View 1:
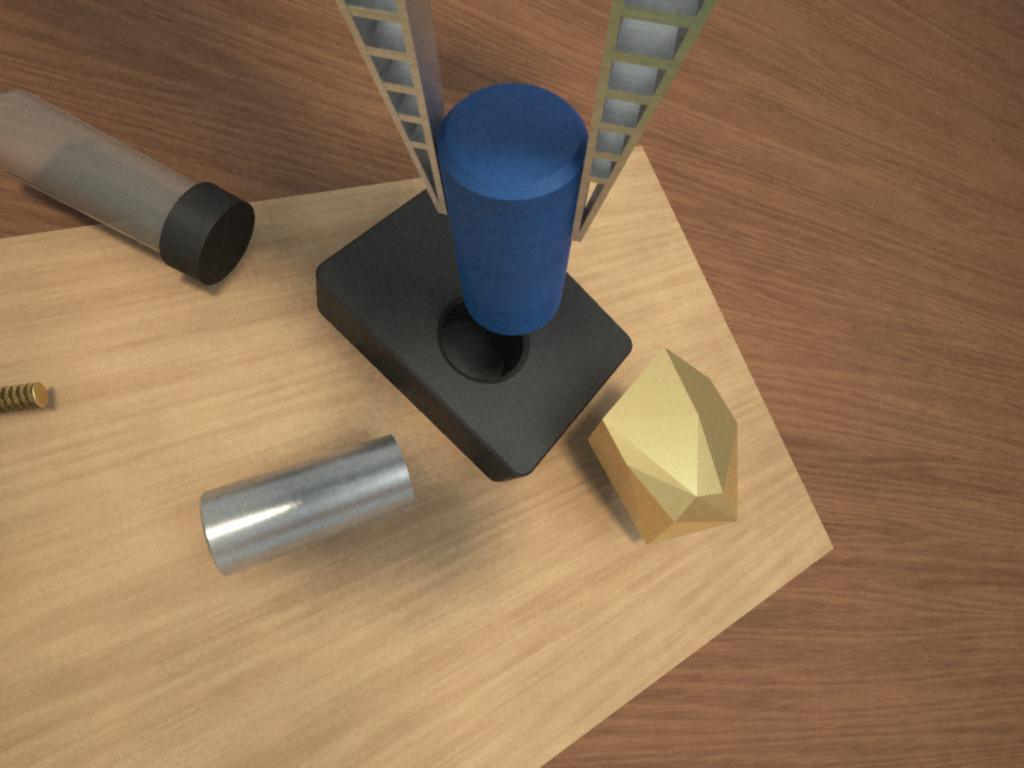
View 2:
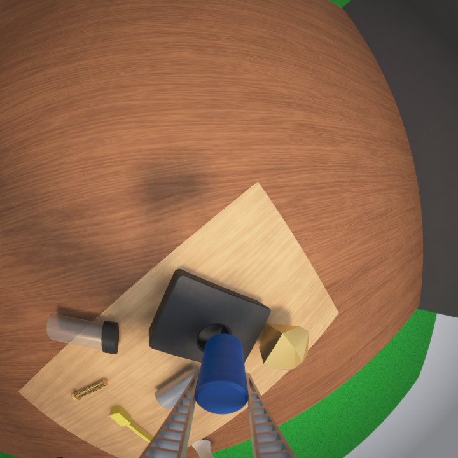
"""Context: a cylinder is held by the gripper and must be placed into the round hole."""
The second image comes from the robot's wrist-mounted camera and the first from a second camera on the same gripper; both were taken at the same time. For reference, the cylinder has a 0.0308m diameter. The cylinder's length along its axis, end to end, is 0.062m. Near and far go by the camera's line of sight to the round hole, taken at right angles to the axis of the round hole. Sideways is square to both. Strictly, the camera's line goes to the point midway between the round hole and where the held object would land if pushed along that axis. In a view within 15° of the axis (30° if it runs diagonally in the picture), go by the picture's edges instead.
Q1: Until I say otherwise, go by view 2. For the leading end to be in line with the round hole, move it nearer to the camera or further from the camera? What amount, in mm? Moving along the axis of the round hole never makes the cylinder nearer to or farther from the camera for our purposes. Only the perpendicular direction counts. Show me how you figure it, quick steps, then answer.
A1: View 2: leading end at (223, 348), round hole at (214, 339)
View 1: leading end at (512, 294), round hole at (485, 336)
Let g be the gap along the axis, d the offset away from view 2's camera, and s the offset to the right in view 2
s ≈ 2.3 mm
In view 2 it looks 10.1 mm out along the axis: 0.55 g + 0.83 d - 0.01 s = 10.1
In view 1 it looks 15.8 mm out along the axis: 0.45 g - 0.6 d + 0.66 s = 15.8
Solving: g = 25.5 mm, d = -4.7 mm
Final answer: 4.7 mm further
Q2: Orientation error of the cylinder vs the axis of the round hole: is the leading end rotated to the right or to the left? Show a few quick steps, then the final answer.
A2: Leading end at (223, 348)
50 mm back along its center line: (221, 387)
If it were straight, that would be at (249, 384)
The difference has a component of 24.7 px to the left
At about 1.58 px/mm, that's 24.7 / 1.58 = 15.6 mm
Its tail end leans asin(15.6 / 50) = 18° that way, so its leading end points to the right
Final answer: Right
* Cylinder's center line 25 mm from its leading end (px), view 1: (512, 246)
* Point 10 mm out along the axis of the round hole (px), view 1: (493, 326)
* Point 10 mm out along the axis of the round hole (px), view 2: (218, 344)
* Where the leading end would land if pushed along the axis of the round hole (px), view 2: (214, 334)
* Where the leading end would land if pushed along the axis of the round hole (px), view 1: (488, 323)
